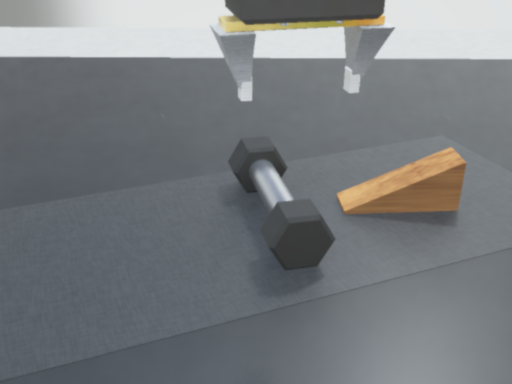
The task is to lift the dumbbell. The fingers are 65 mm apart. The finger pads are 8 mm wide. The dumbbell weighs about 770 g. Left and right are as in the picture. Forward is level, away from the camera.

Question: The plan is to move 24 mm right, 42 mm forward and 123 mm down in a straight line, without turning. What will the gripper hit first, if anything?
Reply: The dumbbell
